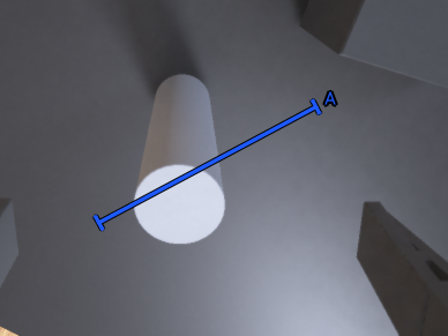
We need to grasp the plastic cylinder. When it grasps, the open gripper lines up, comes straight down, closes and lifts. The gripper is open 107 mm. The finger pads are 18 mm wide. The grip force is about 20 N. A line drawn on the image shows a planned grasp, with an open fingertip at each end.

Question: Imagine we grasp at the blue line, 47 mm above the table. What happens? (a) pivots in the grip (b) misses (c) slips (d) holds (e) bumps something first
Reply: d
